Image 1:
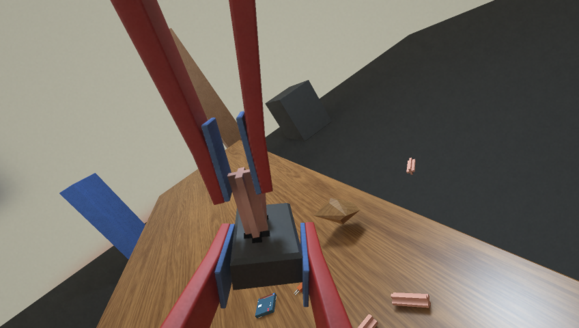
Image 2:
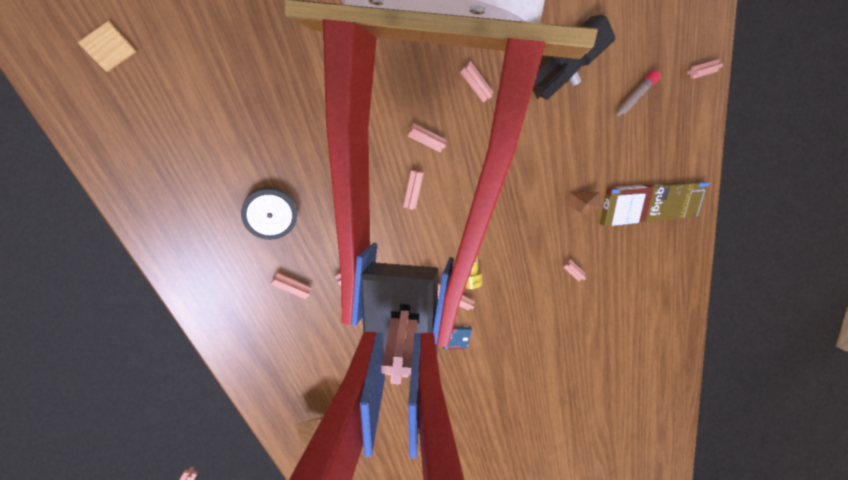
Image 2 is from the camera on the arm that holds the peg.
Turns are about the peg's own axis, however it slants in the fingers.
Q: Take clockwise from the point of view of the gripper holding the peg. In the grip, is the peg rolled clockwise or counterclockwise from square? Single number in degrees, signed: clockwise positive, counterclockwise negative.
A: 4
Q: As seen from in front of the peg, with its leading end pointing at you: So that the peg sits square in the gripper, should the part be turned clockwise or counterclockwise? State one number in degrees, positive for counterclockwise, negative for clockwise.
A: -4
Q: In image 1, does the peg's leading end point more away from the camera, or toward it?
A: away
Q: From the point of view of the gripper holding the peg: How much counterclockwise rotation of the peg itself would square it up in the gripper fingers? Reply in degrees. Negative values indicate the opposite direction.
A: 4
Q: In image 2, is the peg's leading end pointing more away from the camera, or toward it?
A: away
